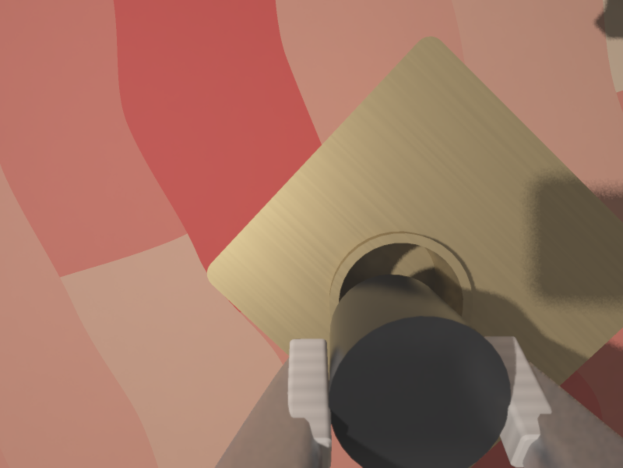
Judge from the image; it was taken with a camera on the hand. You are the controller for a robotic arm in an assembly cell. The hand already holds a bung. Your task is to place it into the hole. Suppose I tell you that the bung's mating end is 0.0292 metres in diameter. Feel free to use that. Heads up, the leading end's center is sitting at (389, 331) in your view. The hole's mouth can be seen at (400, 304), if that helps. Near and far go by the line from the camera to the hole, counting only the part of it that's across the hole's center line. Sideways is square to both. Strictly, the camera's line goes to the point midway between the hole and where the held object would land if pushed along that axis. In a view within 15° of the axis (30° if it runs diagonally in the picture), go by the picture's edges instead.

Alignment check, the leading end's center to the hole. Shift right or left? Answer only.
Right
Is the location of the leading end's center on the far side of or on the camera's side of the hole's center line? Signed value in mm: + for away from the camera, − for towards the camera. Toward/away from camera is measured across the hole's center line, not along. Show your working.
Leading end at (389, 331), hole at (400, 304)
Gap along the axis ≈ 3.8 mm
Pushed straight in, it lands at (387, 326)
Its miss has a component of 15.1 px away from the camera
Scale that way ≈ 4.09 px/mm
Offset = 15.1 / 4.09 = 3.7 mm
=> +3.7
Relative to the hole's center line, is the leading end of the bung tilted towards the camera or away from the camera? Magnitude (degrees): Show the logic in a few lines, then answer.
If it were straight, the bung would be seen about 19° from end-on
It's seen about 25° from end-on
Its tail end leans 25 - 19 = 6° away from the camera, so its leading end points towards the camera
=> 6 deg towards
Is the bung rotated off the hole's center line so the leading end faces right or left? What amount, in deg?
1 deg left
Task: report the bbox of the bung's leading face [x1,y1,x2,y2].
[330, 274, 448, 386]
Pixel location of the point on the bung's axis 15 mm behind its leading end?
(402, 362)
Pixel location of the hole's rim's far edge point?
(425, 358)
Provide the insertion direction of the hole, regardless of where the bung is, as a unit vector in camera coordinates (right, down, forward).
[0.03, -0.11, 0.99]
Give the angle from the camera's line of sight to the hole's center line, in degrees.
17
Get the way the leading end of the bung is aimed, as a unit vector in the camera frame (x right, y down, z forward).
[-0.02, -0.20, 0.98]
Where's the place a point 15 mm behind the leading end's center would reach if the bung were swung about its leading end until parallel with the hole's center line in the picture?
(398, 355)
